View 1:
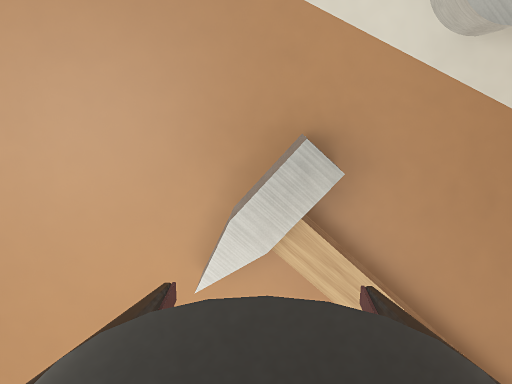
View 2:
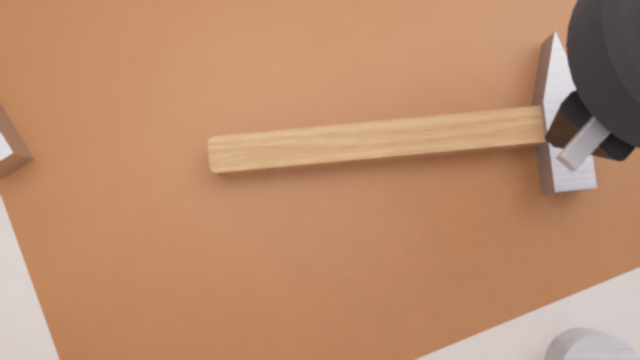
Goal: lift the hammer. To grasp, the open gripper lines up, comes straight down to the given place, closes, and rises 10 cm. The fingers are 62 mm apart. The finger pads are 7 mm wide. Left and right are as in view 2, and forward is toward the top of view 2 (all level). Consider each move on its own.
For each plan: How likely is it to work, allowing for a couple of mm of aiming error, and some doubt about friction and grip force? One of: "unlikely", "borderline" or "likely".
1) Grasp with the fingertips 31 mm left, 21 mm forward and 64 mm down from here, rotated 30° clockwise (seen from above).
unlikely
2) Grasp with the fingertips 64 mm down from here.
unlikely
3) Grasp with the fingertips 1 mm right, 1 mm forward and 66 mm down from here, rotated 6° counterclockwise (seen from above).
unlikely
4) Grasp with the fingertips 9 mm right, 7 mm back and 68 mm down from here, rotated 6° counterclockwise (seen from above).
unlikely
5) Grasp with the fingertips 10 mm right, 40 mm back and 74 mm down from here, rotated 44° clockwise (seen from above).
likely
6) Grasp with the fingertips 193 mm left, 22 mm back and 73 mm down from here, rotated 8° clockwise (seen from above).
unlikely
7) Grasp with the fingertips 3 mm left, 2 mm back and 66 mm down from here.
borderline
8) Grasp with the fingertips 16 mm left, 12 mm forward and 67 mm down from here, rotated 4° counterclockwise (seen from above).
unlikely
